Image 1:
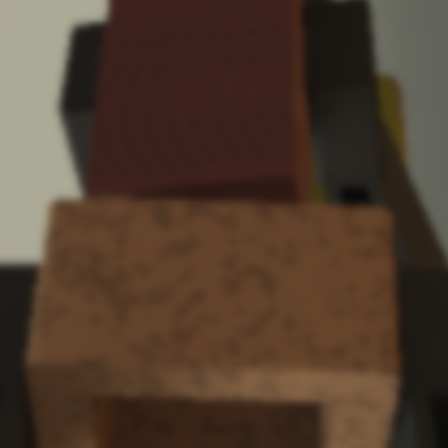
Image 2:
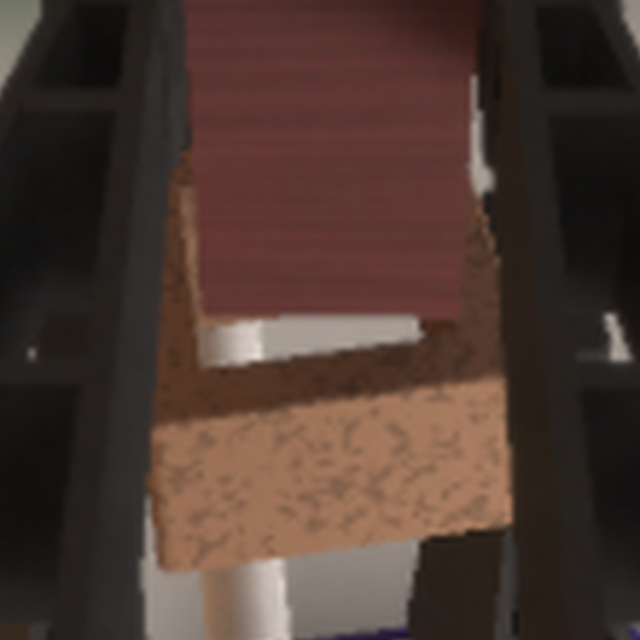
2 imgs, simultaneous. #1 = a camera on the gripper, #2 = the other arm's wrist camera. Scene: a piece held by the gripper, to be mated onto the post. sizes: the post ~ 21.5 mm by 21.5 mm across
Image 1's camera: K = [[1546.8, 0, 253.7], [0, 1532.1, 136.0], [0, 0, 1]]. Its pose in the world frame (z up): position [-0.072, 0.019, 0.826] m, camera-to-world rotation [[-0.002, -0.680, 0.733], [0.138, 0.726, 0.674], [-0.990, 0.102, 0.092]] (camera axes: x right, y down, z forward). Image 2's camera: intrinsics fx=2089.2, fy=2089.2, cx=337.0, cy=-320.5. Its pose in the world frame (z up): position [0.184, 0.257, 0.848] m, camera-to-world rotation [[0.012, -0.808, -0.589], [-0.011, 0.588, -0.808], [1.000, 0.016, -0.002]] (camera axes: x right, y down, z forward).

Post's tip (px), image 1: (205, 255)
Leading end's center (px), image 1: (219, 297)
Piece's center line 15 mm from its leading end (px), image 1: (213, 425)
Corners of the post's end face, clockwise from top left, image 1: (84, 193), (295, 175), (316, 313), (123, 328)
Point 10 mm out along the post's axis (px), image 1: (202, 328)
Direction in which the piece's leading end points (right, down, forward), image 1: [0.02, -0.76, 0.65]
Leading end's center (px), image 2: (311, 257)
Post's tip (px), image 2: (331, 214)
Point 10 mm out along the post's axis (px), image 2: (330, 288)
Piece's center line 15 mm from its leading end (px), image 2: (317, 376)
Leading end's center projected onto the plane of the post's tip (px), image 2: (311, 209)
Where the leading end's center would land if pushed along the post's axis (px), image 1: (220, 250)
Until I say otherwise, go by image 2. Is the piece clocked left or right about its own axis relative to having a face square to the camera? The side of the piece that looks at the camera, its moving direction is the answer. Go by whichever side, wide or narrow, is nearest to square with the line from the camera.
Right
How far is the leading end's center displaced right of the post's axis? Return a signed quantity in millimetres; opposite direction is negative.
-1.7
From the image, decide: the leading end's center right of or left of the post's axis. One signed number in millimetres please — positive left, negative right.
1.7
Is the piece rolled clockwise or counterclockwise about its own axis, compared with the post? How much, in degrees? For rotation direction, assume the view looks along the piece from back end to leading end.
Clockwise, 9°
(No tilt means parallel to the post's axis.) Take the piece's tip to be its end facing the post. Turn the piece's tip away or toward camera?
toward
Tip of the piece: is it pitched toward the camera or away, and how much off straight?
Away, 7°
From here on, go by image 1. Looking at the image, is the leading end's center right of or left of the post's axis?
Right
